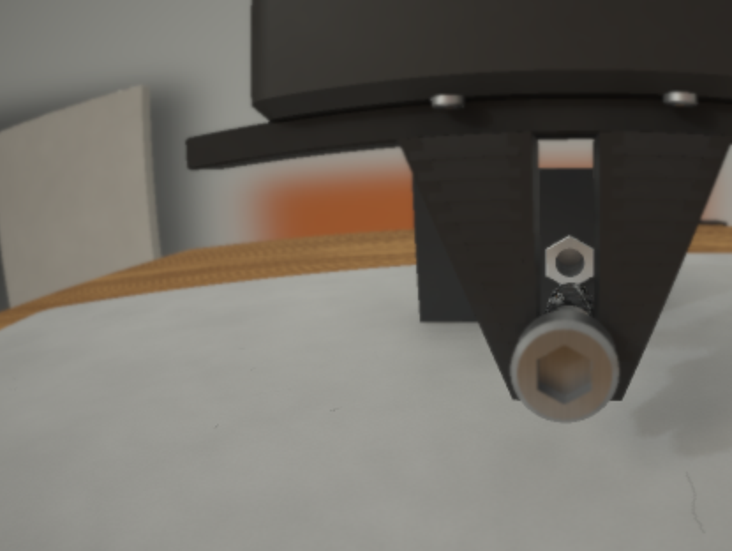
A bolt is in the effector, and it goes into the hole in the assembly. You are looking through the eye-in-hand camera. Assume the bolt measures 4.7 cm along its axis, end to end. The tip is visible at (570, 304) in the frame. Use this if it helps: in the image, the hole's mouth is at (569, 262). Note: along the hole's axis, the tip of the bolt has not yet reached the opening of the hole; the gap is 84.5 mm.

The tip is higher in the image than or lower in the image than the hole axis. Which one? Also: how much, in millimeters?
Higher, 3.0 mm
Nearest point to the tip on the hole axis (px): (571, 317)

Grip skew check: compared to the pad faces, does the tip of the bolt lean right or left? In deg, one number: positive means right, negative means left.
1.4
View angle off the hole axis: 8.1°
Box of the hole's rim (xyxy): [555, 248, 584, 277]
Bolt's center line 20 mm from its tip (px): (568, 326)

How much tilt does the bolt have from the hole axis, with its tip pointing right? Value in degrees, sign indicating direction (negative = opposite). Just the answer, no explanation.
1.4
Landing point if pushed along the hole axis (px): (569, 254)
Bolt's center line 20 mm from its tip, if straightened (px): (571, 326)
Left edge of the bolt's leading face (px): (549, 303)
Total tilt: 1.4°
